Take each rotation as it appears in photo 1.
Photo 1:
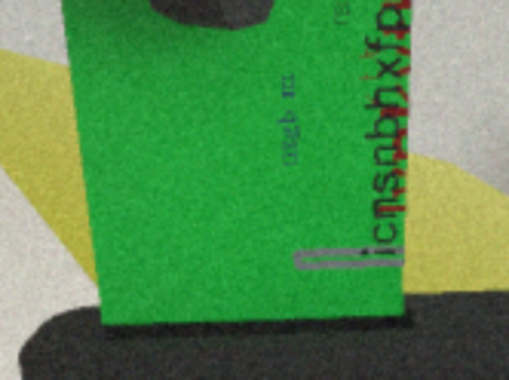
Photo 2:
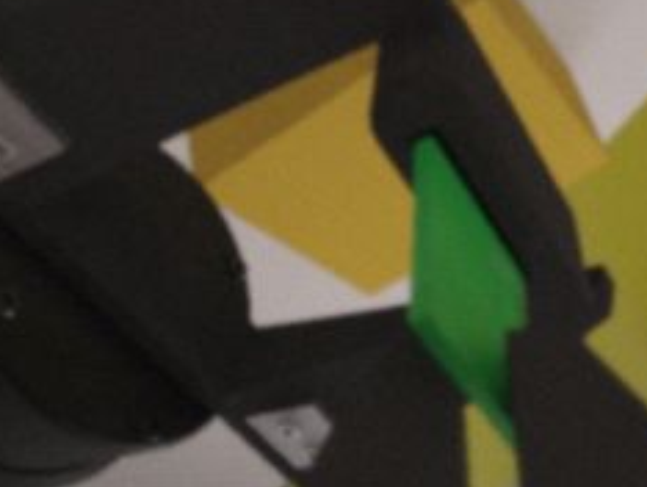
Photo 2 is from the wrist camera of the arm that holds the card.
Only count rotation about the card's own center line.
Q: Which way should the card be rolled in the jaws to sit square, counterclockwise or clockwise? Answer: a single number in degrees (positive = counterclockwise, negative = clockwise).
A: -26
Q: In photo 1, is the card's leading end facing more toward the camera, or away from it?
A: Away
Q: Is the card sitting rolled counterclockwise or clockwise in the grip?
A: Counterclockwise
